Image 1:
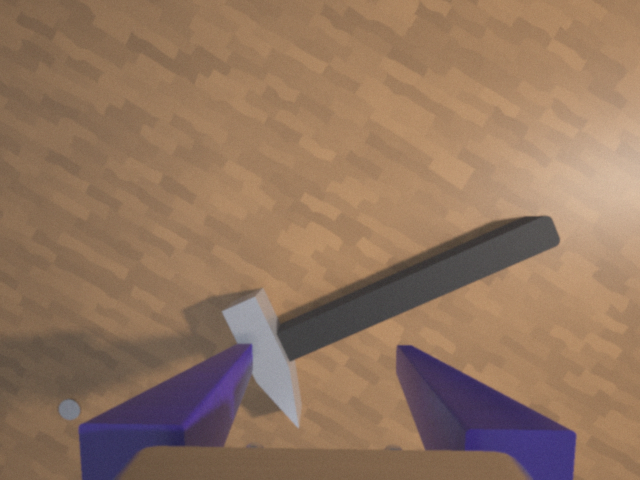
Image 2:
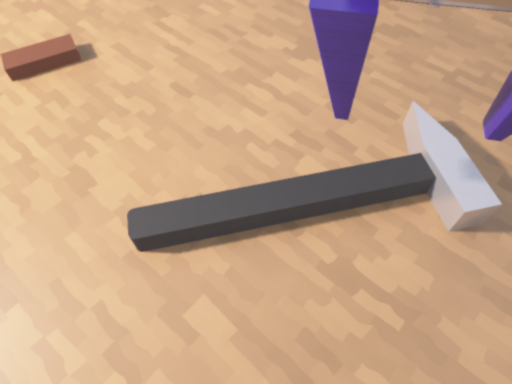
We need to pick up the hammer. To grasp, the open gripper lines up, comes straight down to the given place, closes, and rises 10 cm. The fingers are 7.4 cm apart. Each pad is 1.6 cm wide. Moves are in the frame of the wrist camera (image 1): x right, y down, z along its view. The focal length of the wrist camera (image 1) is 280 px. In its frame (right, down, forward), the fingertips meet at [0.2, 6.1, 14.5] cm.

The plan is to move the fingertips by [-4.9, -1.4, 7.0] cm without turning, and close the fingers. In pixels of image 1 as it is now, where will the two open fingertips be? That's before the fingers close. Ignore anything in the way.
[210, 301] and [306, 302]

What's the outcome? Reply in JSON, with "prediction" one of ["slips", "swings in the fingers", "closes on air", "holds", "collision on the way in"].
{"prediction": "slips"}
